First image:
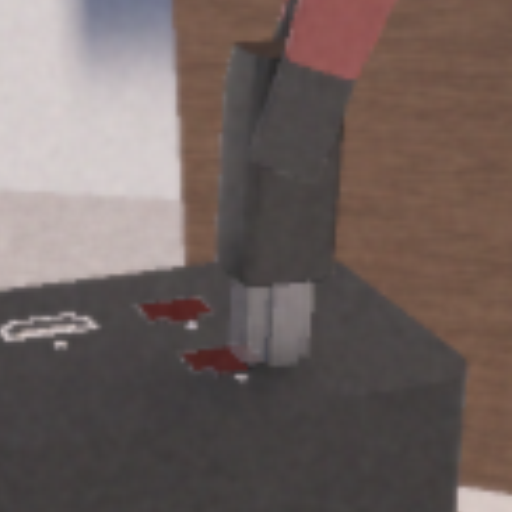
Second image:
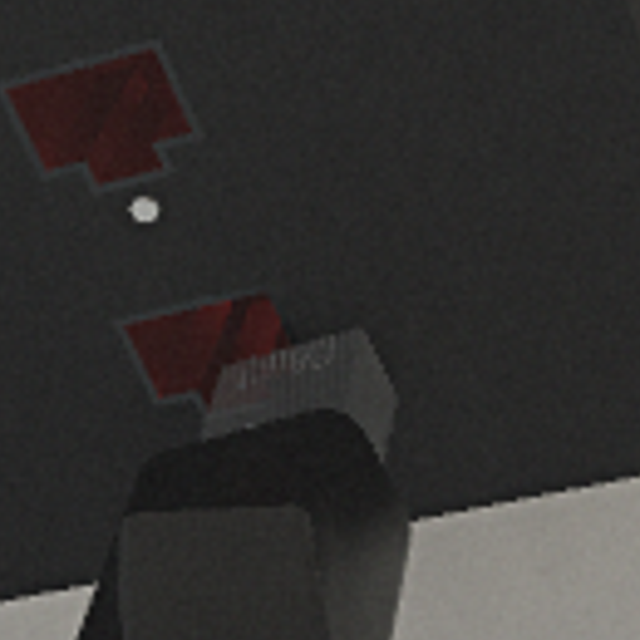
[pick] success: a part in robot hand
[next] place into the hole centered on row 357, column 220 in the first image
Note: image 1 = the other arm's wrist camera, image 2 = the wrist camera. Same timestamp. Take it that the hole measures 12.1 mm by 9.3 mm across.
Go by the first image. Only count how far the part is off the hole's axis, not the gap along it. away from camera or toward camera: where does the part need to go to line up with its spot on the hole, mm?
away from camera, 0.7 mm
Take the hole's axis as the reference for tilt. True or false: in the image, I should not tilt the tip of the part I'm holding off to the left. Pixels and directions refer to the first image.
True
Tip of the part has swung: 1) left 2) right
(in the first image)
1
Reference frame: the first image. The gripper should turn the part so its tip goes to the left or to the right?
So the tip goes to the right.
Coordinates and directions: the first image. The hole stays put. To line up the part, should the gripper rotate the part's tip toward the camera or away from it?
Rotate the tip 2° away from the camera.
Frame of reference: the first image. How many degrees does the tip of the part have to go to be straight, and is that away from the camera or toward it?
2°, away from the camera
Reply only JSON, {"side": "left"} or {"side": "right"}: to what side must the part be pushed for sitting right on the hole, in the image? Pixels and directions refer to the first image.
{"side": "left"}
